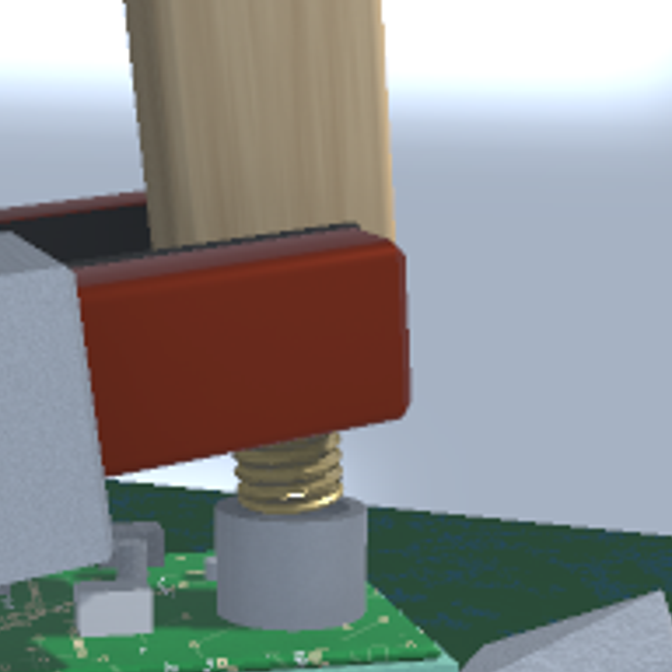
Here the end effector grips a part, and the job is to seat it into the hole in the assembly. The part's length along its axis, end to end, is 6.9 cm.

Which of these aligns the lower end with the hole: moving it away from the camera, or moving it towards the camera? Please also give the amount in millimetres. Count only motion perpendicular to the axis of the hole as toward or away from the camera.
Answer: Unclear from this view: probably between 8.0 mm towards and 3.0 mm away. A closer look or another angle would help.
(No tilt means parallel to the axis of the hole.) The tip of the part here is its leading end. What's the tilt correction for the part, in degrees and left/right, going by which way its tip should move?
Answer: 5.0° left
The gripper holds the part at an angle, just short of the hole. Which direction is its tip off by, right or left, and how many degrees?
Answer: Right, 5.0 degrees
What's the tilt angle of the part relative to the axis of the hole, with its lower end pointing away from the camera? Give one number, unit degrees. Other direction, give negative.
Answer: 8.6
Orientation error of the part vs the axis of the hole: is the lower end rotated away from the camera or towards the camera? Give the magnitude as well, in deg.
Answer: away, 8.6°
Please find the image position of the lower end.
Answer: (290, 496)
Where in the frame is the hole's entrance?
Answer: (291, 506)
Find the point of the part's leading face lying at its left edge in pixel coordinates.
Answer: (241, 500)
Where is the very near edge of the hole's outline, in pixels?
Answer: (291, 518)
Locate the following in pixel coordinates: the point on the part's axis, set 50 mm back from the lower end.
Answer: (259, 134)
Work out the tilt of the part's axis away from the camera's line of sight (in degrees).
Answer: 70.0°
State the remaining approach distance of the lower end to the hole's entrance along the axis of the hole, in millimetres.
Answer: 1.4 mm
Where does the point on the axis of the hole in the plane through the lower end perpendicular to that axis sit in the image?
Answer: (291, 496)
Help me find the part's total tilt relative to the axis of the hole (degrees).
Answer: 9.9°
